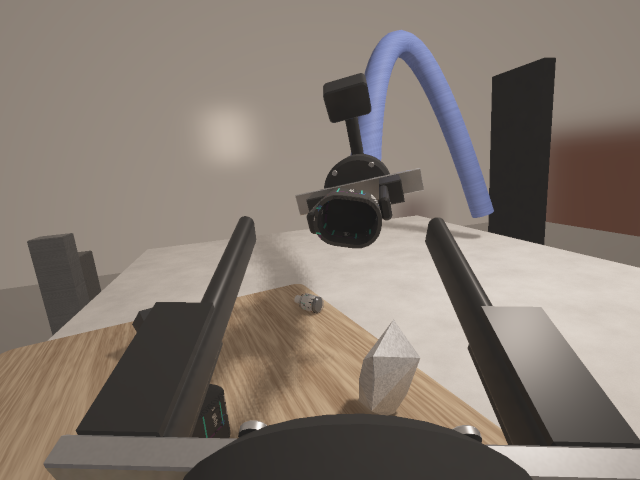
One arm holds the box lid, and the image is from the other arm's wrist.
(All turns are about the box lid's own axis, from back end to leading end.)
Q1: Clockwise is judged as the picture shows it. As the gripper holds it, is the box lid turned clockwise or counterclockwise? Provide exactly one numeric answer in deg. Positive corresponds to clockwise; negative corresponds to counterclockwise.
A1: 19
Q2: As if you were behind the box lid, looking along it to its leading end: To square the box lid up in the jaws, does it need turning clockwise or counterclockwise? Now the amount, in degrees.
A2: 19 degrees clockwise
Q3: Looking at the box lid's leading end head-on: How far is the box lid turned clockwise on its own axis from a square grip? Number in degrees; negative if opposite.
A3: 19
